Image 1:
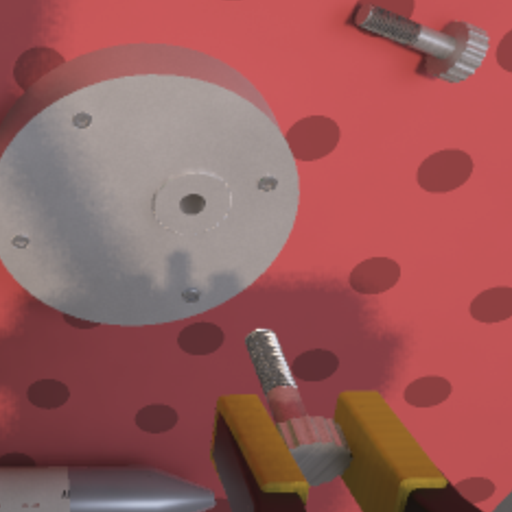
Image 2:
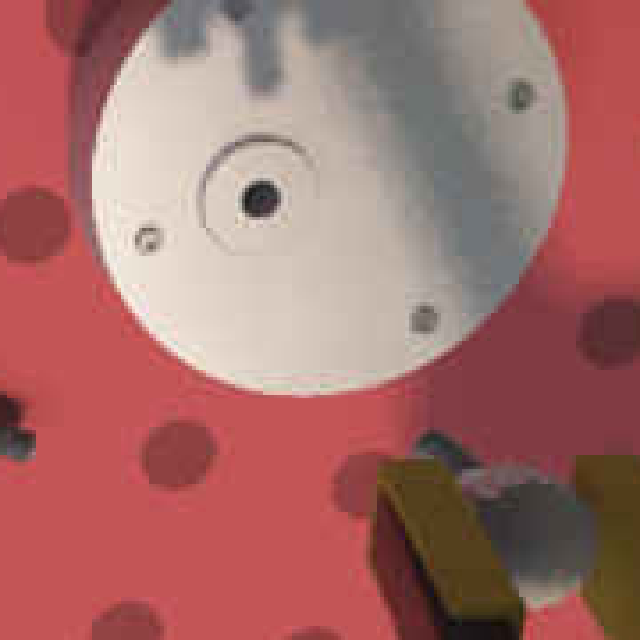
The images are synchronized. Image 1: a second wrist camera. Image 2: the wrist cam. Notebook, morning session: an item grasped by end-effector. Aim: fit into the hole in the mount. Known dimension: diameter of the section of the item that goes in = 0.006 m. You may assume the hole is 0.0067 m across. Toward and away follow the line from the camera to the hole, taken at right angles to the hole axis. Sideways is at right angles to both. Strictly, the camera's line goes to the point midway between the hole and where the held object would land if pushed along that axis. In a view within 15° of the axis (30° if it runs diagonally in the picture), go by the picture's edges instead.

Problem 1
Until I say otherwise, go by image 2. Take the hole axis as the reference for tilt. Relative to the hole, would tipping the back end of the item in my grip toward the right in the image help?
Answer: Yes
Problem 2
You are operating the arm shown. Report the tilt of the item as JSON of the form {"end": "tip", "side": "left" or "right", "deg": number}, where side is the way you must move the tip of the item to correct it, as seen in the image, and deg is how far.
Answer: {"end": "tip", "side": "left", "deg": 6}
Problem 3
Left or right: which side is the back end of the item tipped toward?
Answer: Left
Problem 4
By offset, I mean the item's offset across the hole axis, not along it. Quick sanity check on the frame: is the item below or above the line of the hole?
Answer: Below
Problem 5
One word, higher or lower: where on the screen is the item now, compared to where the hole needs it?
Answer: lower
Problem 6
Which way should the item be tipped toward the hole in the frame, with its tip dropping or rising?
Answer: rising
